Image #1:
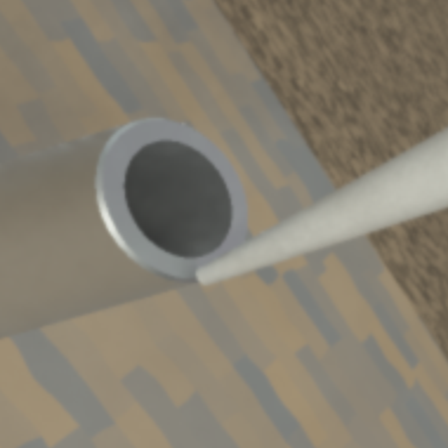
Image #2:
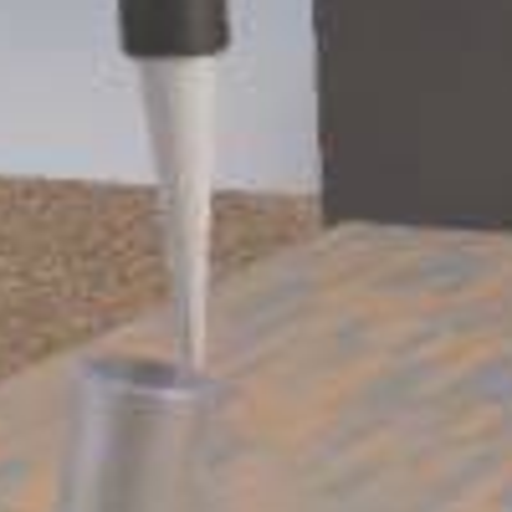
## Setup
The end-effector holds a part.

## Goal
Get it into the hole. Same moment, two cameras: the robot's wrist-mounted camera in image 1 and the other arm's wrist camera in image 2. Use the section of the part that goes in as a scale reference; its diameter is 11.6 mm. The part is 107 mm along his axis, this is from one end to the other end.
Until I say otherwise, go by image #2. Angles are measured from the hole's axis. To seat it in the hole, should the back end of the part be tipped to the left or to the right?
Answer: right
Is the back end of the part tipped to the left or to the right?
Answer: left
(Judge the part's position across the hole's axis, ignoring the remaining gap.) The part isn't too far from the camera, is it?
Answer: Yes, it is.
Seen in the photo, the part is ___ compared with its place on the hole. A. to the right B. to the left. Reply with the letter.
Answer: A
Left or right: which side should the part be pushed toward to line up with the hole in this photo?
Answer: left
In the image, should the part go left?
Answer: Yes
